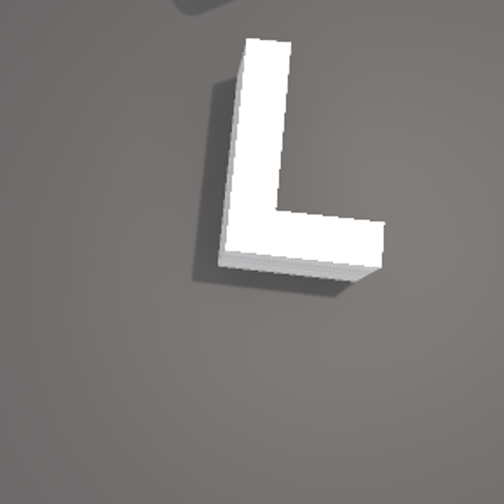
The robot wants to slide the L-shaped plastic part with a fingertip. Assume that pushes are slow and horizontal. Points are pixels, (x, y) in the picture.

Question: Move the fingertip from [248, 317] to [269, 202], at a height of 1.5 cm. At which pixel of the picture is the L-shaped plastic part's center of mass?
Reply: [273, 187]

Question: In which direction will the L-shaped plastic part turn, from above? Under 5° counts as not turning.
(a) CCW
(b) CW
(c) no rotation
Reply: c
